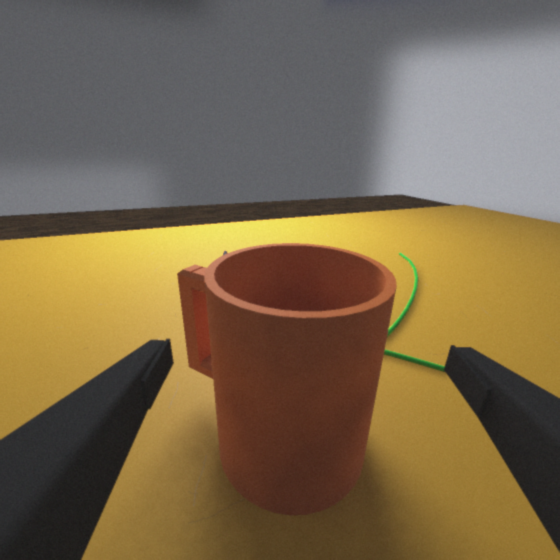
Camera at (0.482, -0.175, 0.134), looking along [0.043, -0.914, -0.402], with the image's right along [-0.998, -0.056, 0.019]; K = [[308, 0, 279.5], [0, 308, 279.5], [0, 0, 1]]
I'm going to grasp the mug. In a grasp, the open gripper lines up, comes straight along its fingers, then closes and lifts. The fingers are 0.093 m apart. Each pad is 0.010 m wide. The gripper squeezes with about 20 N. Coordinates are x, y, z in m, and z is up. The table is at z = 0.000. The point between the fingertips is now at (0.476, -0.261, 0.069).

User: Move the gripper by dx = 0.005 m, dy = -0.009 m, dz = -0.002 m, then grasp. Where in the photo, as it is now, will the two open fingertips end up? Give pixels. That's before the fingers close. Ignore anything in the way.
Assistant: (168, 339) and (420, 344)

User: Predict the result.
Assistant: It's held firmly, and lifts cleanly.

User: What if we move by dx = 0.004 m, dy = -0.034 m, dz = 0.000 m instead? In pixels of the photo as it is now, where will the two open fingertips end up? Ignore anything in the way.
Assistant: (191, 302) and (401, 307)

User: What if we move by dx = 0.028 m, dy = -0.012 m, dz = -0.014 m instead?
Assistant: (119, 358) and (353, 364)

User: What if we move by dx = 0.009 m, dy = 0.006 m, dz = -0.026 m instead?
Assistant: (151, 418) and (410, 424)
